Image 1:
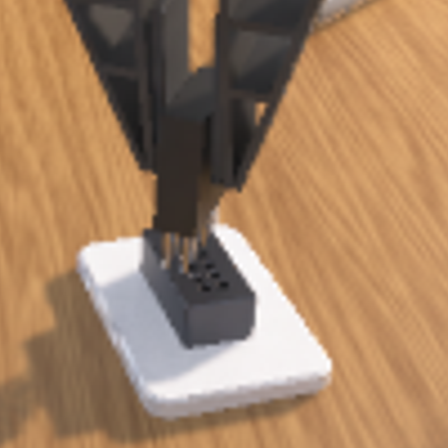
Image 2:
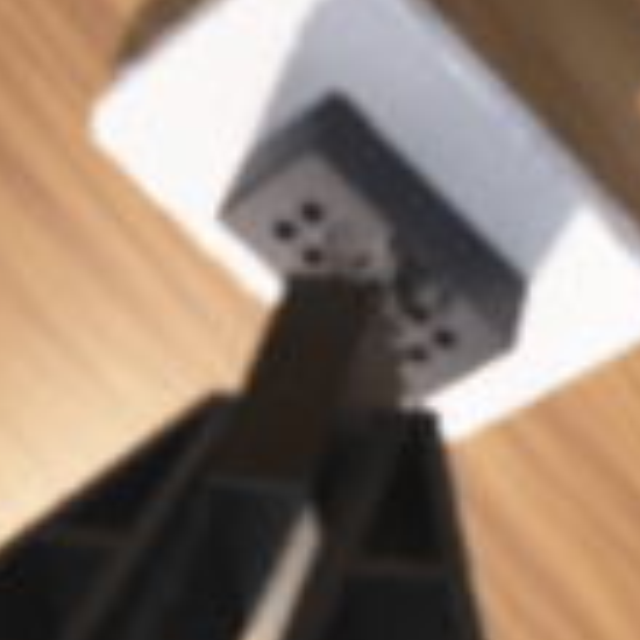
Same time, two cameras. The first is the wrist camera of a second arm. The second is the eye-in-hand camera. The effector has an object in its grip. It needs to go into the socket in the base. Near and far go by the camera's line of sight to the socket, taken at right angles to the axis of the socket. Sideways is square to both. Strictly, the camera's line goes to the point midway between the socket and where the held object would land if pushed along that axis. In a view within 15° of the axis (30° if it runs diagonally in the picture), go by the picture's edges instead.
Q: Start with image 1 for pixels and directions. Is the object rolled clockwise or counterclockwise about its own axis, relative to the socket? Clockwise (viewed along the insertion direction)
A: clockwise
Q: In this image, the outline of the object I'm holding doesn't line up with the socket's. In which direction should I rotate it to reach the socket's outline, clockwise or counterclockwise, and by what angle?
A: Counterclockwise, 38°.
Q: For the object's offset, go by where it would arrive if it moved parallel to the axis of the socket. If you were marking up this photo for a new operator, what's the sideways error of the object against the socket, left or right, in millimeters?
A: Left, 1.6 mm
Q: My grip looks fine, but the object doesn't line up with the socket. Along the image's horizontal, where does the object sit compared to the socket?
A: To the left of it.
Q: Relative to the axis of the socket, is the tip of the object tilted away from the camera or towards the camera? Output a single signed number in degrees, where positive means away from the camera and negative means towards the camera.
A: 0
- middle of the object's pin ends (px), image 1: (190, 244)
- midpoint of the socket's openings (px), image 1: (197, 260)
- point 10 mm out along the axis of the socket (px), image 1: (200, 215)
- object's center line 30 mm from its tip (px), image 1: (201, 101)
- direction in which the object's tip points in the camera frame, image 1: [-0.05, 0.85, 0.52]
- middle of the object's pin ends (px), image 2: (374, 309)
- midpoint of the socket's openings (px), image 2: (365, 286)
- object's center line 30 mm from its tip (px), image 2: (288, 567)
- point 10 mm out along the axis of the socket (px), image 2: (340, 360)
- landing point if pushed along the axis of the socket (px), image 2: (382, 285)
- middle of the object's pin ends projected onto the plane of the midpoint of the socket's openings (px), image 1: (189, 259)
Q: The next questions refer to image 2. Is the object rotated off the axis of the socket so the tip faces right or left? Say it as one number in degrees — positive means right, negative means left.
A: 1
